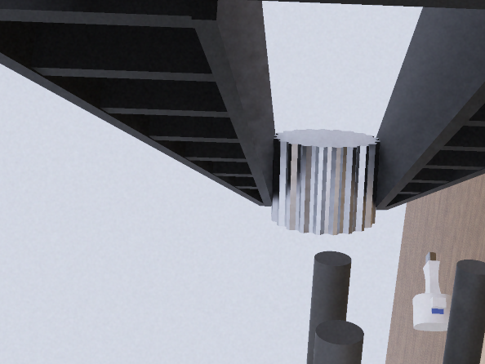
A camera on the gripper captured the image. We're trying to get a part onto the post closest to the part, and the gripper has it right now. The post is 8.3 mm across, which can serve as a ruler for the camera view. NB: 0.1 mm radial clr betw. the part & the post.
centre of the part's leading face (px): (323, 218)
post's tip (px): (332, 258)
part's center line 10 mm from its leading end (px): (324, 173)
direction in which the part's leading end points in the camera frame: [-0.04, 0.97, 0.24]
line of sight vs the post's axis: 67 degrees
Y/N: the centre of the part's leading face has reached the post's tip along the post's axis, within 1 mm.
no
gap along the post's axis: 8.6 mm
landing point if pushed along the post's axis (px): (320, 254)
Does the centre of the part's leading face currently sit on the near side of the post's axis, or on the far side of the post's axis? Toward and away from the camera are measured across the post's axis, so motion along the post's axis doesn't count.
far side
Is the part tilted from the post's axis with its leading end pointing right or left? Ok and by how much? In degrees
2 degrees right
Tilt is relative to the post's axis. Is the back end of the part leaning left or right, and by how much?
Left, 2°
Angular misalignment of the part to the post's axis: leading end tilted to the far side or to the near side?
near side
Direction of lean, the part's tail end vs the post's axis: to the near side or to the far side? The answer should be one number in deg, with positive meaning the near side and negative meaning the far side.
-2
